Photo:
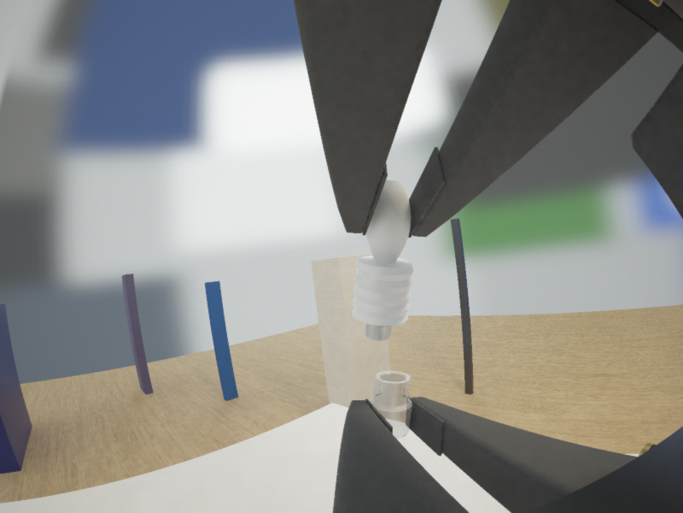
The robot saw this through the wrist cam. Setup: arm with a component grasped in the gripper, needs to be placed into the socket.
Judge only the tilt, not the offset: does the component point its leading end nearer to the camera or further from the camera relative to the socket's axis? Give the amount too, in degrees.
11° further

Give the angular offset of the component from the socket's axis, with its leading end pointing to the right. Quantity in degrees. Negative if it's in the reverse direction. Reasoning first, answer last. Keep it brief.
Leading end at x=377, y=335
50 mm back along its center line: x=390, y=194
If it were straight, that would be at x=383, y=196
The difference has a component of 7.1 px to the right
At about 2.9 px/mm, that's 7.1 / 2.9 = 2.4 mm
Its back end leans asin(2.4 / 50) = 3° that way, so its leading end points to the left
So: -3
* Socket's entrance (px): x=393, y=376
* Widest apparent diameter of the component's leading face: 24 px
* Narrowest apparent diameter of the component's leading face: 10 px
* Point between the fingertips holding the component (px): x=385, y=221
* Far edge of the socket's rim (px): x=393, y=372
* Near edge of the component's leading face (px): x=376, y=340
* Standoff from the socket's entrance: 15.6 mm
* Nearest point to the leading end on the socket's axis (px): x=396, y=336
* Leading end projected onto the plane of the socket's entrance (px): x=375, y=375
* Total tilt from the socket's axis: 11°
